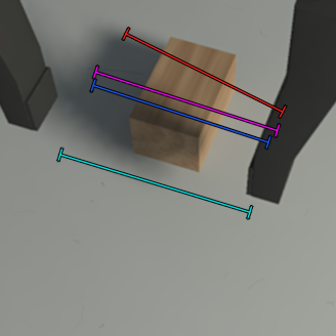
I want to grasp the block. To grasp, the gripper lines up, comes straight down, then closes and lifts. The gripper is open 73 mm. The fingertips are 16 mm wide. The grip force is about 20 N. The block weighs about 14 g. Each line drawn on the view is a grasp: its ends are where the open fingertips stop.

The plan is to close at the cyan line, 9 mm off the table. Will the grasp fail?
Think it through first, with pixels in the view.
Open fingertips: (60, 154) and (249, 212)
Way in: clear.
Between the pads: nothing. They close 7 mm to the side of it.
Answer: Yes.
